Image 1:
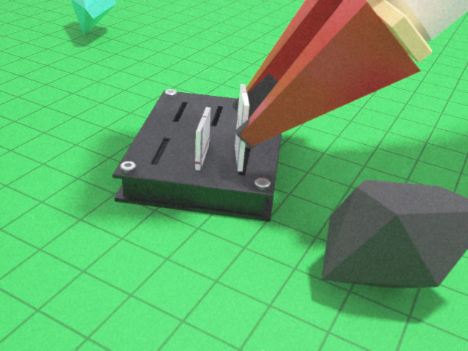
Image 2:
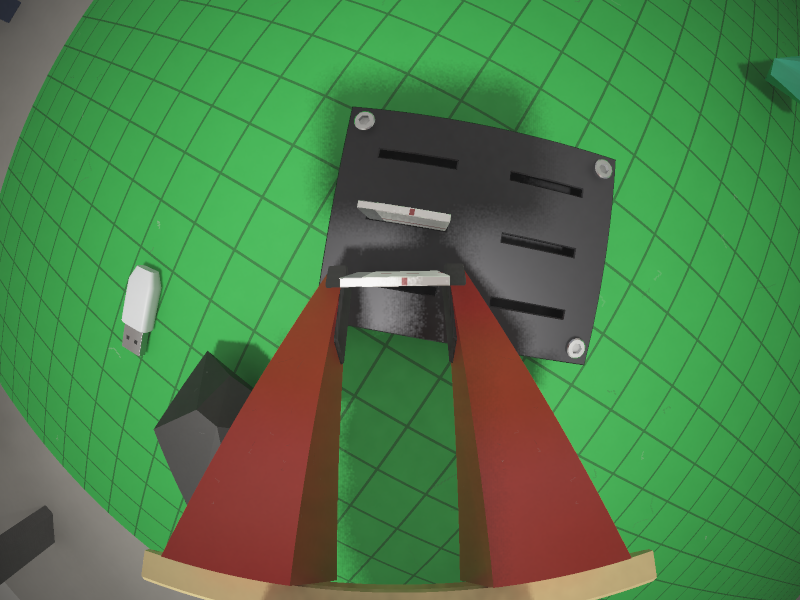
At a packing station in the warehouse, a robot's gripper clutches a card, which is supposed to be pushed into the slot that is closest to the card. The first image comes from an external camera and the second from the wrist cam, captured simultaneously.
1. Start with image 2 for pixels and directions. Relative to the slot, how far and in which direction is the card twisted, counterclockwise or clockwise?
It's twisted 10.7° counterclockwise.

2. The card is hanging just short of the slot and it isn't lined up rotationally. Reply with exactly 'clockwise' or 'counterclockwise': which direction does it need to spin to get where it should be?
clockwise

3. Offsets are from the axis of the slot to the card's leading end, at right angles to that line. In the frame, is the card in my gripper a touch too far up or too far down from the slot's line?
up

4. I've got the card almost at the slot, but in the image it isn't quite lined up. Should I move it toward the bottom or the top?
bottom

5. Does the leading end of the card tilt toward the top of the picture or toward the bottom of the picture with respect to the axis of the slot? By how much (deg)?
1.5 deg up

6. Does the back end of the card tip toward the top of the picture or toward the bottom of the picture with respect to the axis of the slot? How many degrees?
1.5 deg down
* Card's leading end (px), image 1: [238, 158]
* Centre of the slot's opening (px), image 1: [244, 160]
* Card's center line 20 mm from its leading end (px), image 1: [242, 119]
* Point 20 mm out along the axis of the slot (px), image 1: [247, 122]
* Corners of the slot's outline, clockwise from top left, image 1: [245, 147], [250, 147], [244, 175], [238, 174]
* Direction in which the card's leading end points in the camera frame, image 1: [-0.08, 0.86, 0.51]
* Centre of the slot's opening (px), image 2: [396, 284]
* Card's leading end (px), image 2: [397, 274]
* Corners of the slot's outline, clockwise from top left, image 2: [357, 273], [436, 287], [434, 295], [356, 282]
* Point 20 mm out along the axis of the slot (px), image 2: [390, 288]
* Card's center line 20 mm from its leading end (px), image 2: [395, 278]
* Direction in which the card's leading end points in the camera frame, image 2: [0.01, -0.11, 0.99]
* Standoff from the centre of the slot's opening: 0.8 mm
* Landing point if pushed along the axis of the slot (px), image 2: [397, 274]
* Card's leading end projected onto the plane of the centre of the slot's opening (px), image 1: [238, 159]
